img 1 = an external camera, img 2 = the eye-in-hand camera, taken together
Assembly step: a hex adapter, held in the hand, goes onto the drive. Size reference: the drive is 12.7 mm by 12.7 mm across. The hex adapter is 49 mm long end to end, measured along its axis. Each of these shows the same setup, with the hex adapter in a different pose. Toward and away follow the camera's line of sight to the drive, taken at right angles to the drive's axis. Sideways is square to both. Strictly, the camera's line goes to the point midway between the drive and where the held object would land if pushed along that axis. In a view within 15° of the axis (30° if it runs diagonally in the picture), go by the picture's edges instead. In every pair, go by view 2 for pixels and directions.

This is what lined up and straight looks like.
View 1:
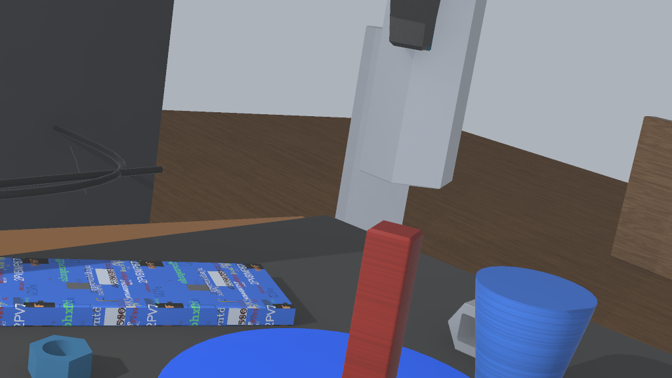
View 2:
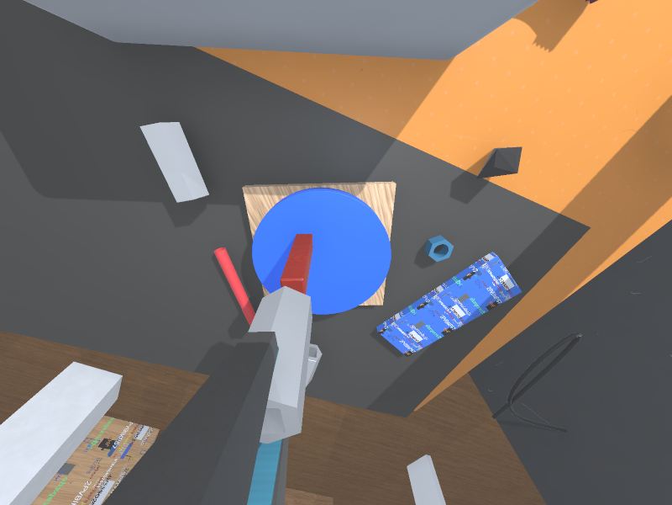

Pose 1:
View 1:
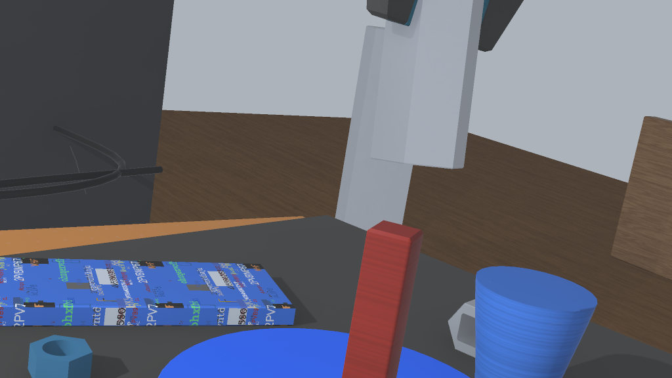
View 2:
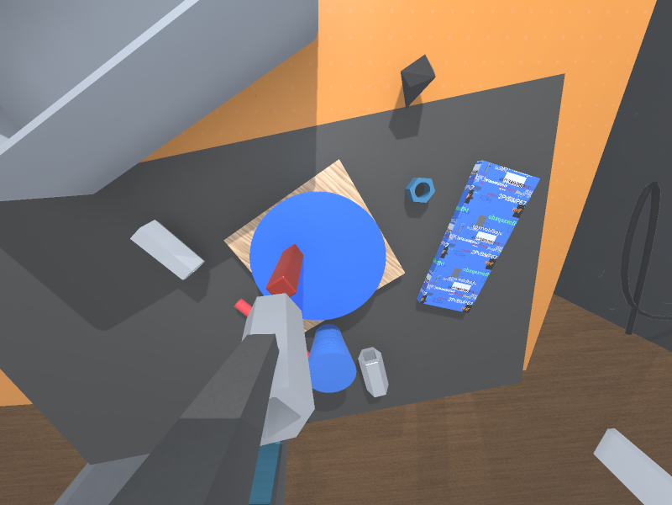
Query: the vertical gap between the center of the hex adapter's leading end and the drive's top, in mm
18.3 mm

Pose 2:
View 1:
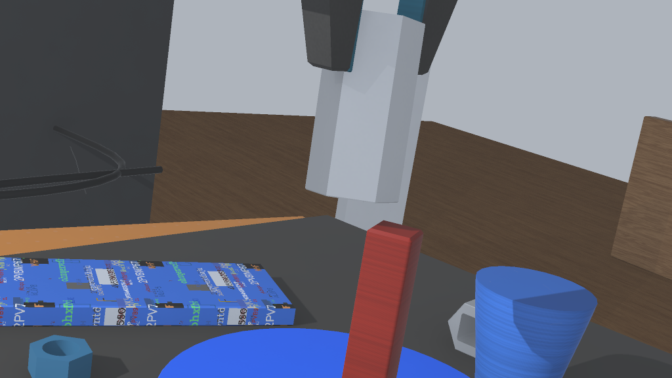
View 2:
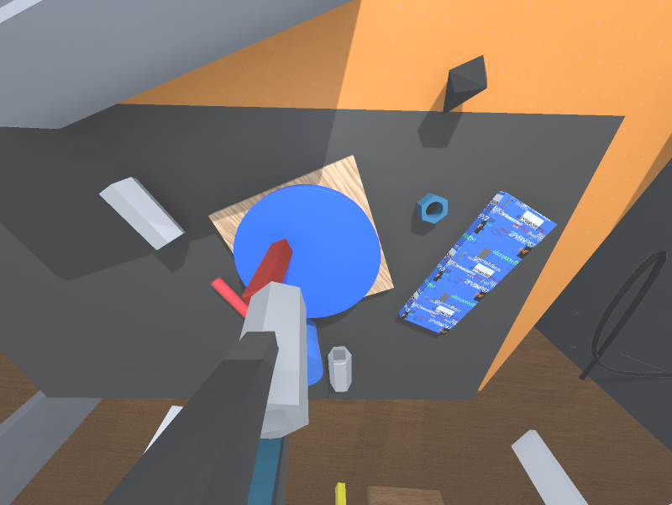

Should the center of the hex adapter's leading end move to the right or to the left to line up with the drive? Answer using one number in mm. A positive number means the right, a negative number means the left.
-9.4

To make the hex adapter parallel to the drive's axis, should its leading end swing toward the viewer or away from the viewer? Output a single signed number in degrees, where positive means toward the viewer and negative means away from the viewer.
-3

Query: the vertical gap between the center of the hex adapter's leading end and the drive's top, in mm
6.1 mm

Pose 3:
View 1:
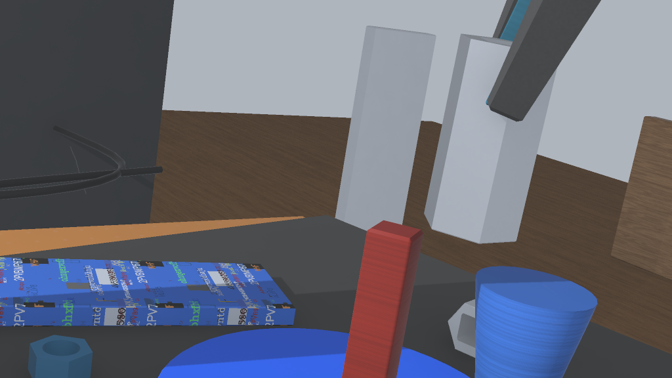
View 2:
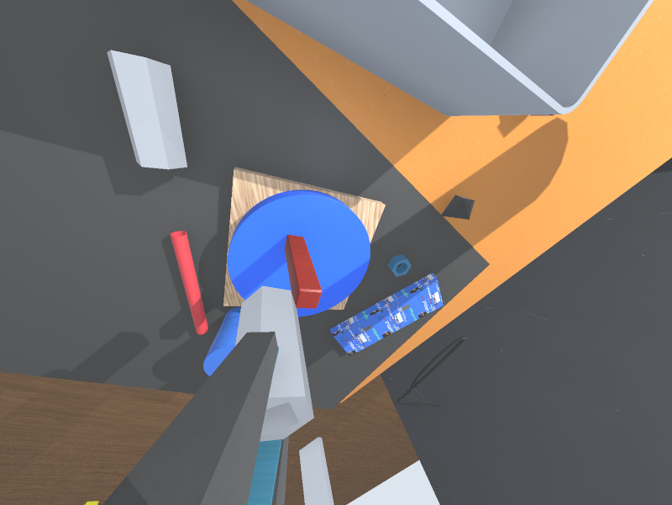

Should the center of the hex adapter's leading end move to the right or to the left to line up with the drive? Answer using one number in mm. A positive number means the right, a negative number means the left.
18.4

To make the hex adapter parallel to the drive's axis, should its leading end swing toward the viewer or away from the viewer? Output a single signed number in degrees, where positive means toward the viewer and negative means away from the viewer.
2

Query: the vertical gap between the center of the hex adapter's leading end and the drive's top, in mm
4.9 mm

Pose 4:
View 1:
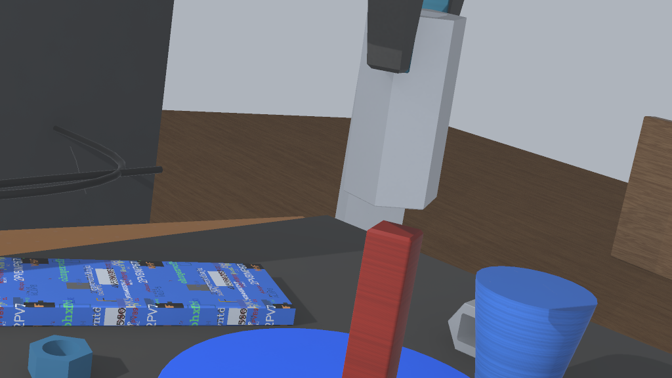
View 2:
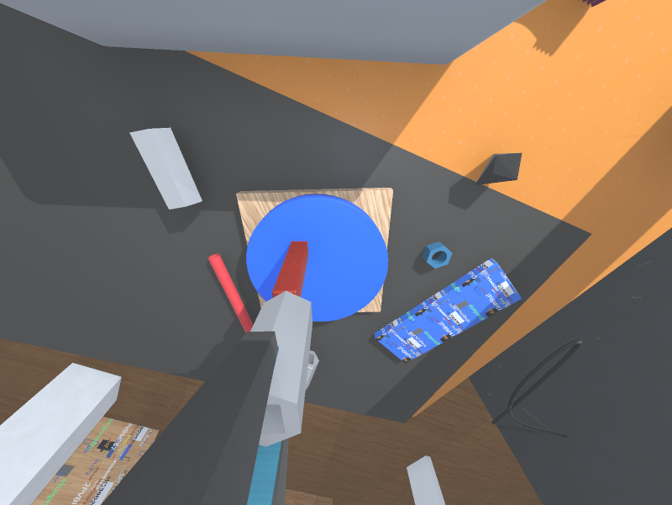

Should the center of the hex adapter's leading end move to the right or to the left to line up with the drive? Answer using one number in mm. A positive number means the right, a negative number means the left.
-3.1

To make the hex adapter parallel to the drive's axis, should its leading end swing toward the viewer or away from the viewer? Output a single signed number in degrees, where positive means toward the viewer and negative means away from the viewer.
5

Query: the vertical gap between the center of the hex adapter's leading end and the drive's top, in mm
8.9 mm

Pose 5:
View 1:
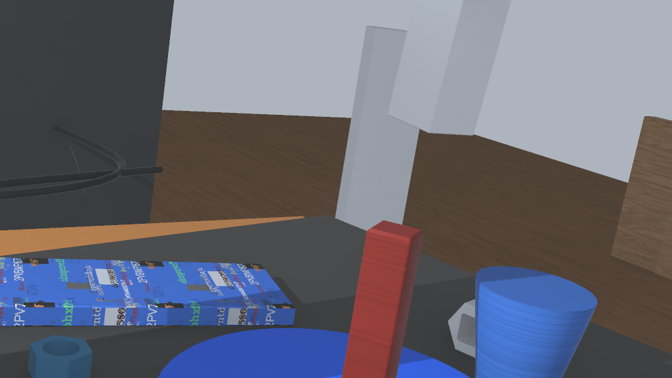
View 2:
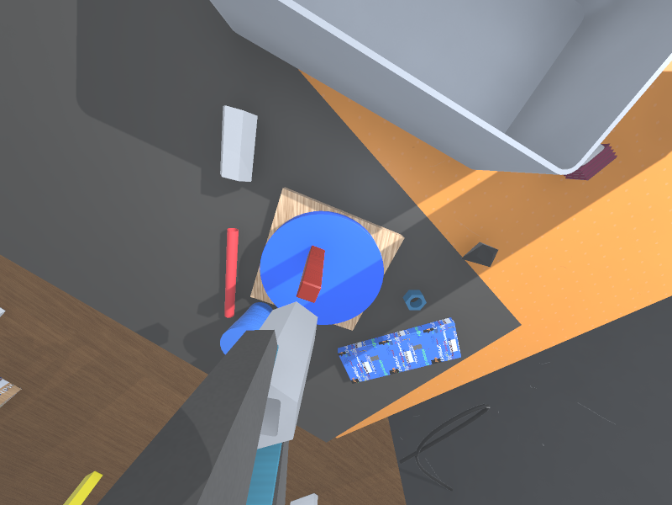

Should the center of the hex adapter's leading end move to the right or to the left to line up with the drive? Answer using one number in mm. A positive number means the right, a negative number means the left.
3.9

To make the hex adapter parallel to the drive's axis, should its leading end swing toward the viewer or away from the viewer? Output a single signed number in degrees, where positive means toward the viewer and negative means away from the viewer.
10

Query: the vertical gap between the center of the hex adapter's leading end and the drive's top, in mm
31.2 mm
